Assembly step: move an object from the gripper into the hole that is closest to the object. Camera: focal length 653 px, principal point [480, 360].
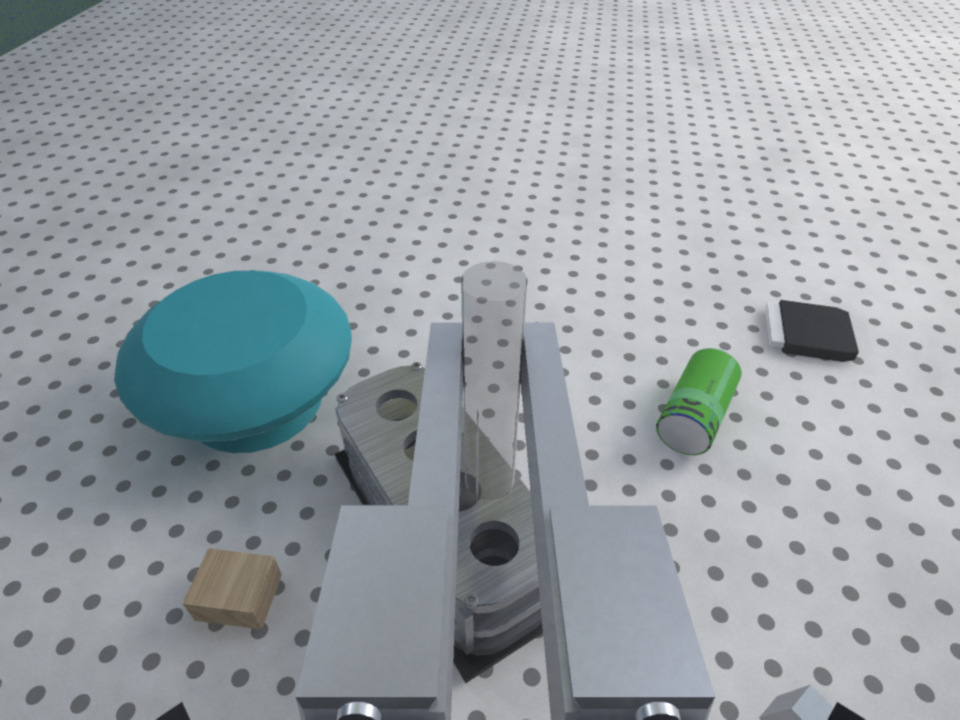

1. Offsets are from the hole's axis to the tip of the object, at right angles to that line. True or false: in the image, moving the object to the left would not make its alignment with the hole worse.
False
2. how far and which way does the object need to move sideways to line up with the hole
2.1 mm right
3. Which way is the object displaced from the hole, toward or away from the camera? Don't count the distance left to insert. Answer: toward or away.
away
